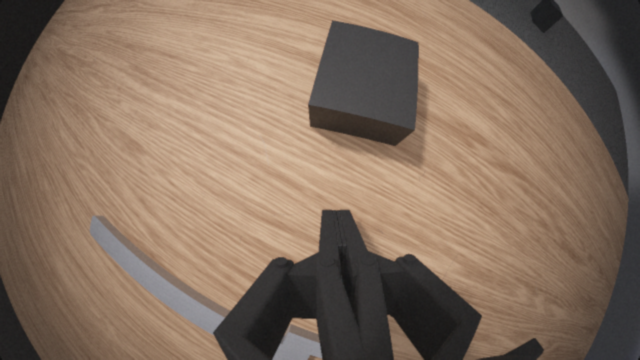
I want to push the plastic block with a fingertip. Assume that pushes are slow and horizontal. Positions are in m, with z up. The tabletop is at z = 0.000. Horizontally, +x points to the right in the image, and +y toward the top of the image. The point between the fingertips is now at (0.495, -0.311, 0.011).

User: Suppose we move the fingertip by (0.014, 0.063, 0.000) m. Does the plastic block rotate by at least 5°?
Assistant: No
